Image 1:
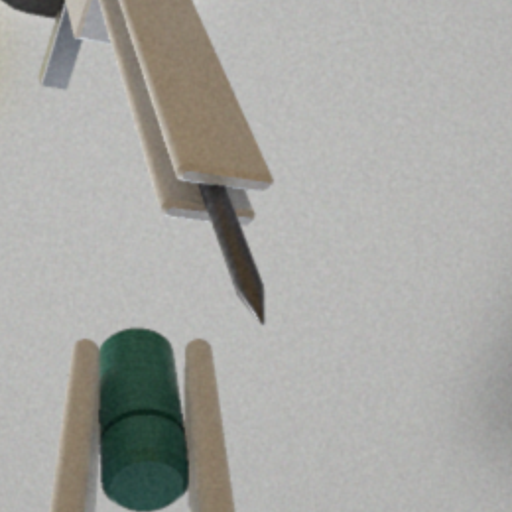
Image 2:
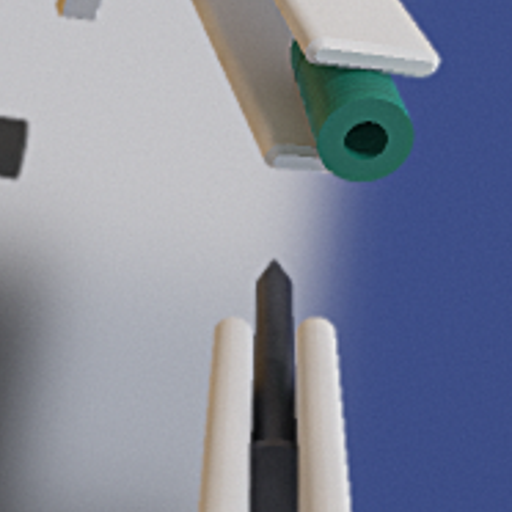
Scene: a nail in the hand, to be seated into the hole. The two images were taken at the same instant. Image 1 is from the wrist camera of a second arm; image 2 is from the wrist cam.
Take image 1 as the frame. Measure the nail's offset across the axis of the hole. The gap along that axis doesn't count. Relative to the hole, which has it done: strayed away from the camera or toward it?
toward
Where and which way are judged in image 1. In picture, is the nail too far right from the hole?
Yes
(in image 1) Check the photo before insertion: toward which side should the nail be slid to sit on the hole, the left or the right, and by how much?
The left, 19.4 mm
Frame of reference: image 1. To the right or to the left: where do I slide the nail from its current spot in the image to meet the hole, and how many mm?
To the left, 19.4 mm
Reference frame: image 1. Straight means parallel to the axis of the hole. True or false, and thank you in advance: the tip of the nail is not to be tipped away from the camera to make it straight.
True
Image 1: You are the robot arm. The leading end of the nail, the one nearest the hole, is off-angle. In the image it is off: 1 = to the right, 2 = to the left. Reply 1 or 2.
1
